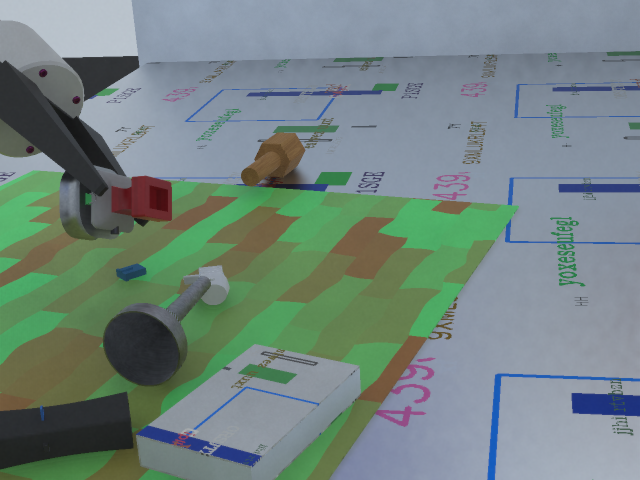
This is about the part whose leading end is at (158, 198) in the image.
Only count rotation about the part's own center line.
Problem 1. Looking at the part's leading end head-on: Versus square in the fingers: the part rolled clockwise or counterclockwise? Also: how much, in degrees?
counterclockwise, 16.1 degrees

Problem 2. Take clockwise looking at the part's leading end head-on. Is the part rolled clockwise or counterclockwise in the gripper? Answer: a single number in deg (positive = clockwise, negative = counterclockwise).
-16.1

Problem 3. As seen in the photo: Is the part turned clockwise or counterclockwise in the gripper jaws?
counterclockwise
